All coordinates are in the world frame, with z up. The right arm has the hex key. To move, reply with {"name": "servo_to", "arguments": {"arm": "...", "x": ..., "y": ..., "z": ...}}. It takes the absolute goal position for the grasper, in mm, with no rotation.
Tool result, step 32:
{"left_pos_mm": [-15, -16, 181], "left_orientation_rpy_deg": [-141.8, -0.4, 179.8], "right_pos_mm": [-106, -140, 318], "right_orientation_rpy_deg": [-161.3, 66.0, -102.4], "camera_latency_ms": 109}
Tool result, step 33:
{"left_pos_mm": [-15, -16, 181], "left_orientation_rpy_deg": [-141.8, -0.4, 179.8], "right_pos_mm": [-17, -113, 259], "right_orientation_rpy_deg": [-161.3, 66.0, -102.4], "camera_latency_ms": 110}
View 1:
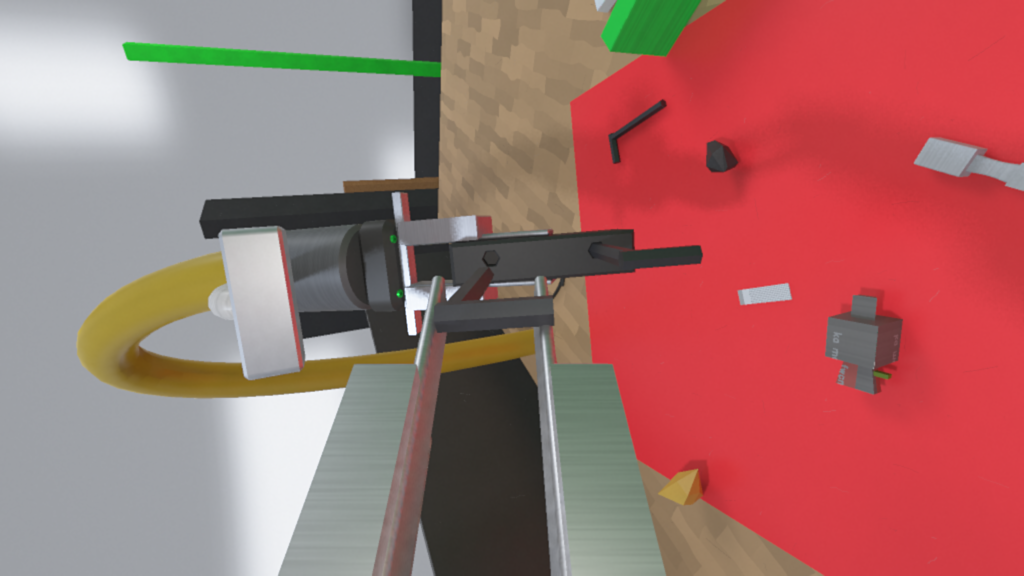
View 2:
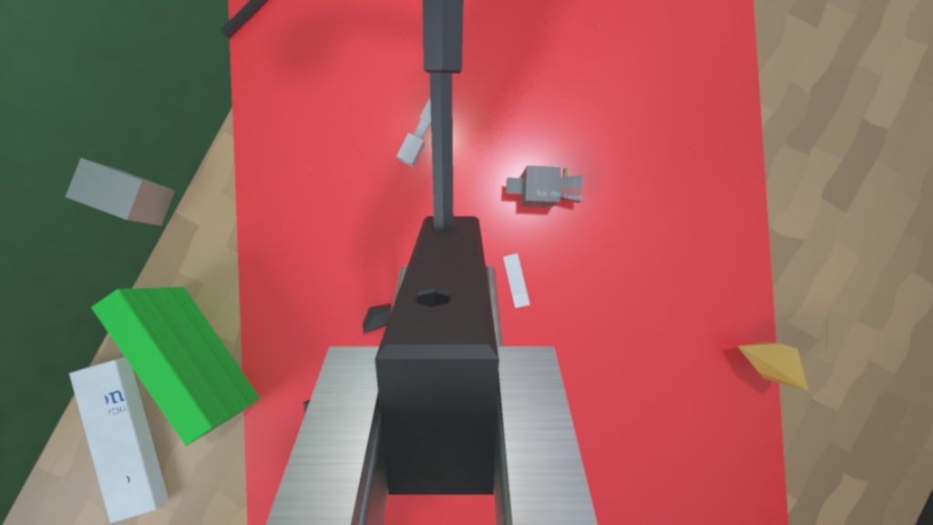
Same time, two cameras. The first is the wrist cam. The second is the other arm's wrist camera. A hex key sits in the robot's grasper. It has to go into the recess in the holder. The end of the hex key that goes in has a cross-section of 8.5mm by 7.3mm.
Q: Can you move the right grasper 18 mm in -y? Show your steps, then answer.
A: Now at [-17, -113, 259]
Move by [0, -18, 0]
x: -17 + 0 = -17
y: -113 - 18 = -131
z: 259 + 0 = 259
So: {"name": "servo_to", "arguments": {"arm": "right", "x": -17, "y": -131, "z": 259}}
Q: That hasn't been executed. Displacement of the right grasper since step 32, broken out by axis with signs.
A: [89, 27, -59]
